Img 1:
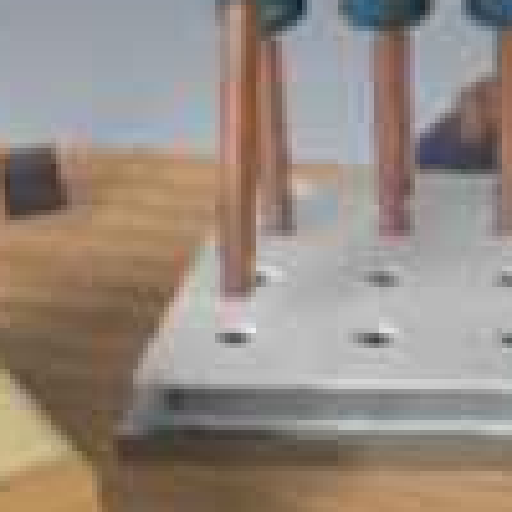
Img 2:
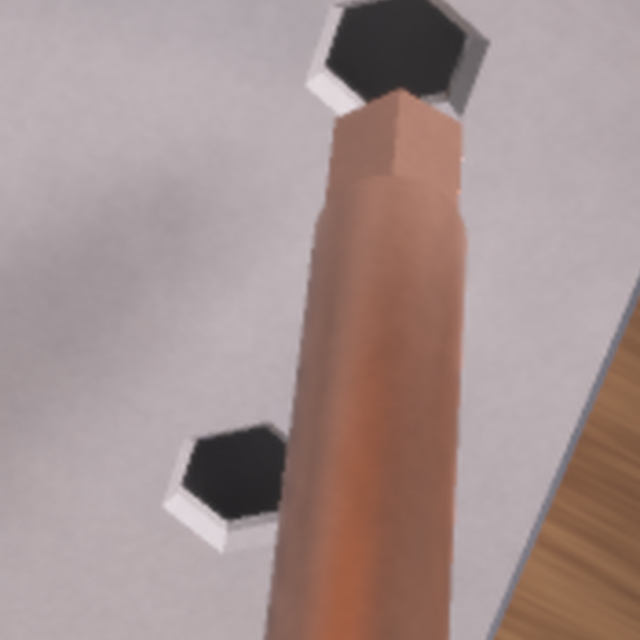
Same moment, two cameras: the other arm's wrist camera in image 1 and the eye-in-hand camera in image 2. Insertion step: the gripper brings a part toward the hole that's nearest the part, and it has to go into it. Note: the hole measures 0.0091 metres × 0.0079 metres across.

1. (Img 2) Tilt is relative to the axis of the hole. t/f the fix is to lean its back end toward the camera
false
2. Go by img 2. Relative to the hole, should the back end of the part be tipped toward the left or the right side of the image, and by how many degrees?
Toward the right side, 6 degrees
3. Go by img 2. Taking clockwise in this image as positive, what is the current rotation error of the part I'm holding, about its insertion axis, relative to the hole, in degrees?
-15°
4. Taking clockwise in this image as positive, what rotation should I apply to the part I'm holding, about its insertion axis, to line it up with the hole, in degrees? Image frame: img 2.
+15°
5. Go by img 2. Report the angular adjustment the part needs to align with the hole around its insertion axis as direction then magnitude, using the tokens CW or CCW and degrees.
CW 15
